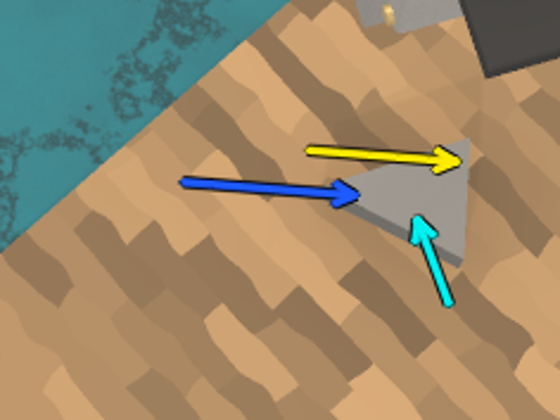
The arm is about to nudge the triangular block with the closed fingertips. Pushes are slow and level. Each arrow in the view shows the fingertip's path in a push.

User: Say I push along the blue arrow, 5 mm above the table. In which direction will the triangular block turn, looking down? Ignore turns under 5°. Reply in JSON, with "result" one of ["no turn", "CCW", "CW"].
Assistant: {"result": "no turn"}

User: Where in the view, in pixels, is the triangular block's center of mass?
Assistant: (416, 199)

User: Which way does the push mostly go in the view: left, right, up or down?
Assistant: right

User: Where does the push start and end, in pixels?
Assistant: From (184, 182) to (354, 195)
